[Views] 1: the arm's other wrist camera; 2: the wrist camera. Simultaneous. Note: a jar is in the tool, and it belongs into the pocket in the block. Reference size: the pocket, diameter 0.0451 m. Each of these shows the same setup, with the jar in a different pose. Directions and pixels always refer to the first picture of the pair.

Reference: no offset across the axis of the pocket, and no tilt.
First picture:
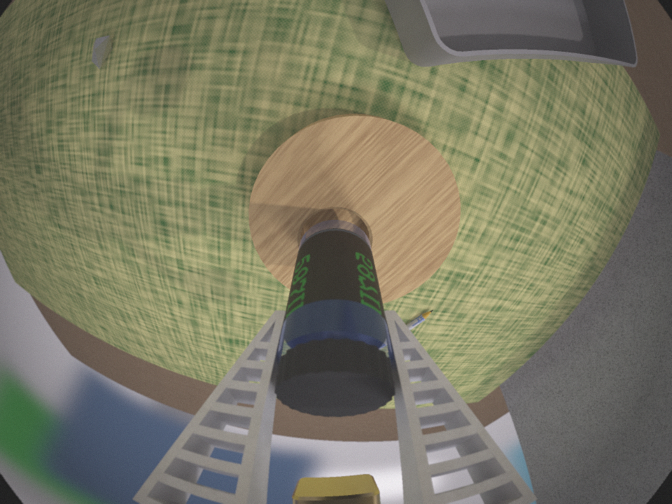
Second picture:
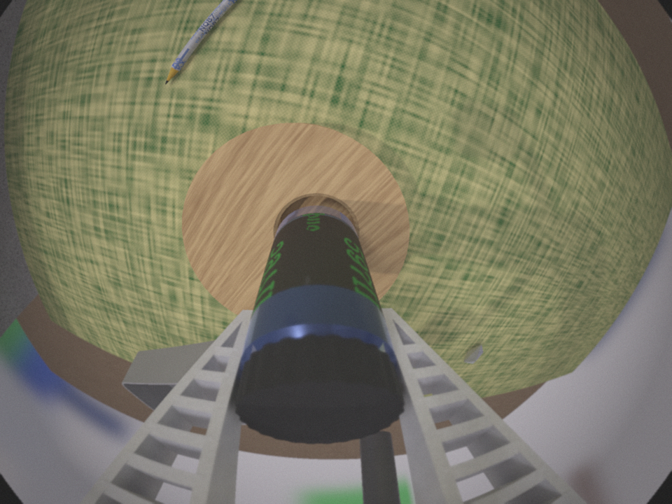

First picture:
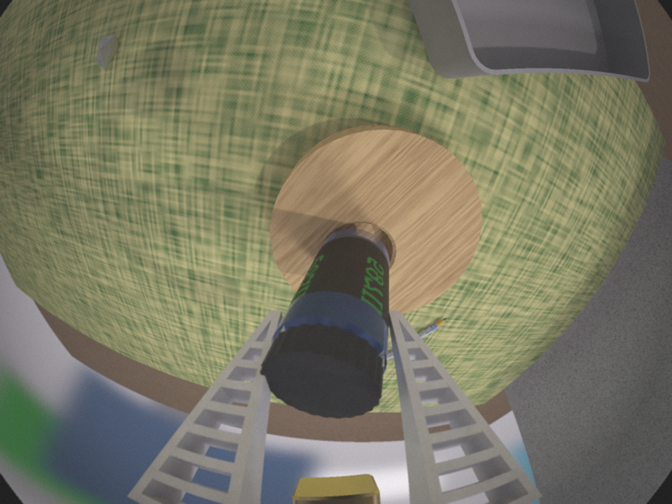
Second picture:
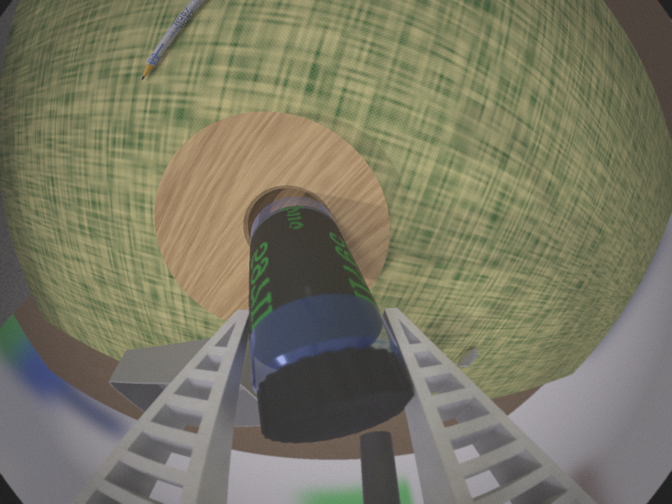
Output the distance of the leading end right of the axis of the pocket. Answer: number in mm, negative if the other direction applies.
-3.3
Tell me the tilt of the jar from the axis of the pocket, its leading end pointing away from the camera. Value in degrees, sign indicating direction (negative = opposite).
+8
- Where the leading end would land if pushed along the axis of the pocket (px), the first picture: (353, 255)
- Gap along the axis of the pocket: 4.5 mm

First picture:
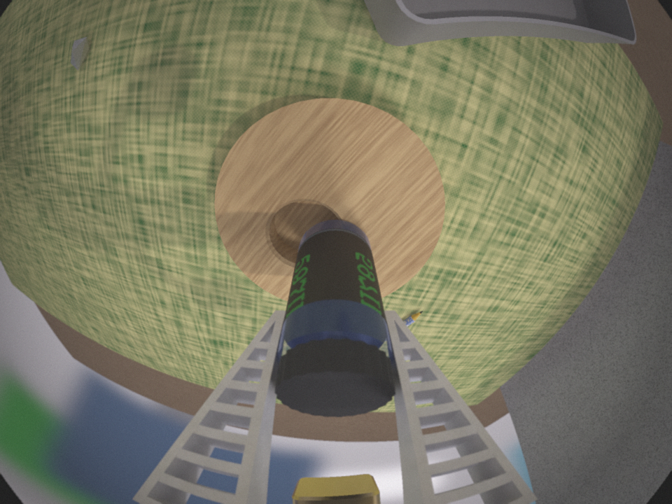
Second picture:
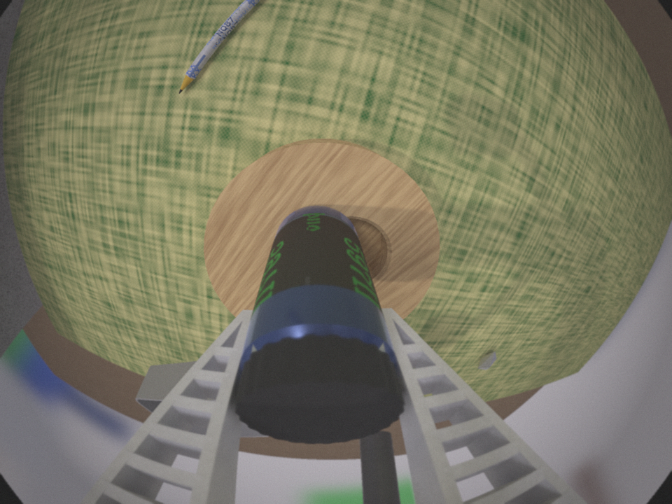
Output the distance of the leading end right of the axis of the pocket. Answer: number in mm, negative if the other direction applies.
+18.5
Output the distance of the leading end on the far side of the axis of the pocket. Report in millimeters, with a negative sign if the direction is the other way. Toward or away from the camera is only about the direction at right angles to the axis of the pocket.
+7.2
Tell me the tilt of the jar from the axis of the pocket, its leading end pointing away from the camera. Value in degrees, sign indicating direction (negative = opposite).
0
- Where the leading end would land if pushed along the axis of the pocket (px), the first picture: (334, 250)
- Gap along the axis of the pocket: 0.2 mm
